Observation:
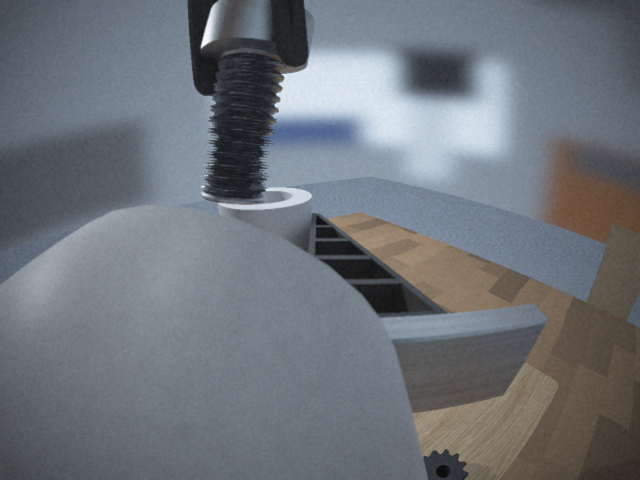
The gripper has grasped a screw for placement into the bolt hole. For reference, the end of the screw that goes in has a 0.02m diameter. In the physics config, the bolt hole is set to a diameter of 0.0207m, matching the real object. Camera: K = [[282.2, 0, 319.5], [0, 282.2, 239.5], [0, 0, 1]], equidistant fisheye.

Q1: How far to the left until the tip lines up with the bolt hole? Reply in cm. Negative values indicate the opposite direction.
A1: -1.0

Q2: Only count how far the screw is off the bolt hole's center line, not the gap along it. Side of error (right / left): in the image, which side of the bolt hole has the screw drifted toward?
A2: Left

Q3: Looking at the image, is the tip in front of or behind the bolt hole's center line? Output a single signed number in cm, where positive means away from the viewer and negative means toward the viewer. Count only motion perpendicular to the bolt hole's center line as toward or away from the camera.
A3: -2.1

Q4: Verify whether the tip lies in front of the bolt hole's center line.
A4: yes

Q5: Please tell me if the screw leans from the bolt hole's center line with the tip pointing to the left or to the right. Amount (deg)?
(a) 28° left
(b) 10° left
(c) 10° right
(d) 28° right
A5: b

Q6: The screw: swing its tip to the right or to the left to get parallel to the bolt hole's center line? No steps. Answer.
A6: right

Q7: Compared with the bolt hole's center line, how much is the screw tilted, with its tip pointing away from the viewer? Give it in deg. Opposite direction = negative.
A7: -4

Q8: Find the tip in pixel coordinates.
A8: (233, 198)

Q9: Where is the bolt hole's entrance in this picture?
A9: (264, 196)

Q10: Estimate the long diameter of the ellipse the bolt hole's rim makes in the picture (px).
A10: 56

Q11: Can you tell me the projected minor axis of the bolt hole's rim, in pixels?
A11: 13

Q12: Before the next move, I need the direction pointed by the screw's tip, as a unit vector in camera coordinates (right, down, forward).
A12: [-0.15, 0.95, 0.27]

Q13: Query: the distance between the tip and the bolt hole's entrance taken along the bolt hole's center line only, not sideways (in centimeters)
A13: 0.5

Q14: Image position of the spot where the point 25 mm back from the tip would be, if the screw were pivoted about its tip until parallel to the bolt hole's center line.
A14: (228, 111)

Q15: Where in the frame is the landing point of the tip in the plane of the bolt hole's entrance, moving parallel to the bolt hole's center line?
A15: (234, 215)

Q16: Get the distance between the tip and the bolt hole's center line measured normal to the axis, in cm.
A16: 2.3
